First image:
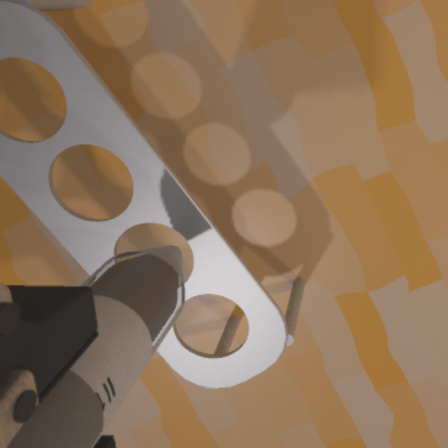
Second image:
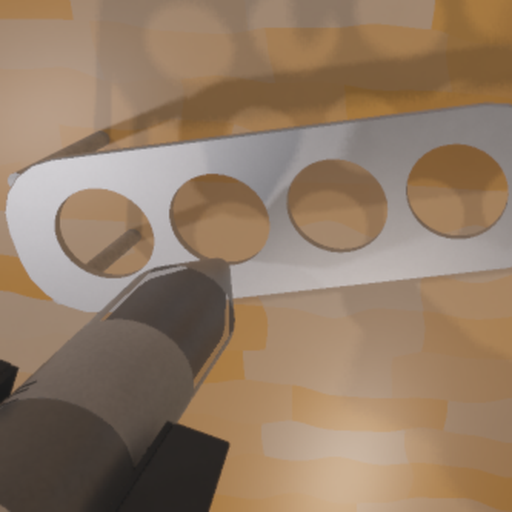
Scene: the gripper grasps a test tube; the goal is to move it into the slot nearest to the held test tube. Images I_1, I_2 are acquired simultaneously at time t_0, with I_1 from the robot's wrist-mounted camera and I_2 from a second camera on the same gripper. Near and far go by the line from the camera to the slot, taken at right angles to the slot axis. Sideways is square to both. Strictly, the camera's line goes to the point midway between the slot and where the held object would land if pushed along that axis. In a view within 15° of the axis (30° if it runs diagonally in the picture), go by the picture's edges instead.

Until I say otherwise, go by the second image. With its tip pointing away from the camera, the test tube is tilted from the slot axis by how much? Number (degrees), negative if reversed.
+2

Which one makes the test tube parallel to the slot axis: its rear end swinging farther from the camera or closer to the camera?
Farther

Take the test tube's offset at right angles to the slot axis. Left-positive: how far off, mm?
-7.7 mm

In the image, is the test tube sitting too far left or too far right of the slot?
Right

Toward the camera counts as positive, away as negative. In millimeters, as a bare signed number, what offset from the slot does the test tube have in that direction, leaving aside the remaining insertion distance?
-6.5

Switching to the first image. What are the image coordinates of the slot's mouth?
[154, 258]

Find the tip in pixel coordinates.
[172, 254]

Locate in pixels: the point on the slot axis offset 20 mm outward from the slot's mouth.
[127, 292]

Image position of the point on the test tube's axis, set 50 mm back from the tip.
[82, 361]

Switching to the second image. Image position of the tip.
[218, 268]

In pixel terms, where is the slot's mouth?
[219, 220]

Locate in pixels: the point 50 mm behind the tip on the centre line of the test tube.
[106, 402]

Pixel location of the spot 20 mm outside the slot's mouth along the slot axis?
[182, 258]

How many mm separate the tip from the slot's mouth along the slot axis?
6.6 mm

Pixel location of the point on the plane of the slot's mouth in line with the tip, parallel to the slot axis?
[228, 256]

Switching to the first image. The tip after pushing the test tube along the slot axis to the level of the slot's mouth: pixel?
[179, 244]
